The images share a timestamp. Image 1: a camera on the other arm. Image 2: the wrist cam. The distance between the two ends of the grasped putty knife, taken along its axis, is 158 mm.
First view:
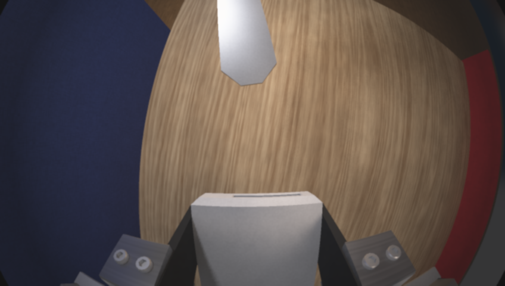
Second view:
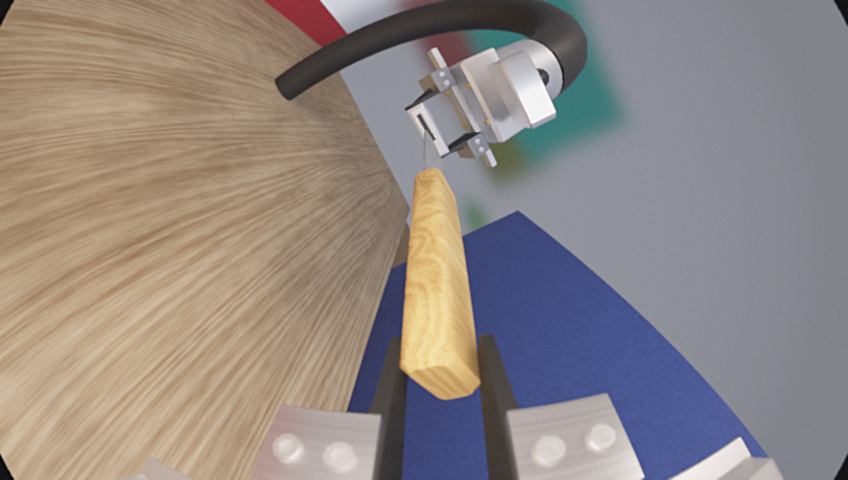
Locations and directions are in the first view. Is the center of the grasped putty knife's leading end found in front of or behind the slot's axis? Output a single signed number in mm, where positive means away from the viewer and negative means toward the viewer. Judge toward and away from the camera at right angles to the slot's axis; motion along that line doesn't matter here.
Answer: -3.3
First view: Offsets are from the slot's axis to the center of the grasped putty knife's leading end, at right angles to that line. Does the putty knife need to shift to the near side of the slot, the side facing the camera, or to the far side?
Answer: far
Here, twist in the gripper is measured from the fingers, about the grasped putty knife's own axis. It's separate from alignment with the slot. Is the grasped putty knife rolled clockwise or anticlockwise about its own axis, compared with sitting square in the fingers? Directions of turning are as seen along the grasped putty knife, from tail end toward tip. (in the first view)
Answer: anticlockwise
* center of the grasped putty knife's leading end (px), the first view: (251, 84)
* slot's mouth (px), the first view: (267, 195)
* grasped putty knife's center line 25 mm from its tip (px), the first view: (244, 35)
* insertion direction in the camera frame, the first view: [0.02, 1.00, -0.09]
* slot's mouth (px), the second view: (426, 127)
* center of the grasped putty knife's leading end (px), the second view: (432, 141)
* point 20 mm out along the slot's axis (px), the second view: (425, 131)
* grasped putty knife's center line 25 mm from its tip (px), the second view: (433, 154)
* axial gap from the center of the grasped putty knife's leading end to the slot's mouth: 40.5 mm
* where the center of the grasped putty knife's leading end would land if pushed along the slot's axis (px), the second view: (432, 131)
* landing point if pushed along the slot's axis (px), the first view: (253, 197)
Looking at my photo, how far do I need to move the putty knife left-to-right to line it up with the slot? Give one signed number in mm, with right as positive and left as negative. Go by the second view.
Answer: -5.2 mm
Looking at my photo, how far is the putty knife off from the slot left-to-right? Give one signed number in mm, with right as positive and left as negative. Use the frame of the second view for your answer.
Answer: +5.2 mm
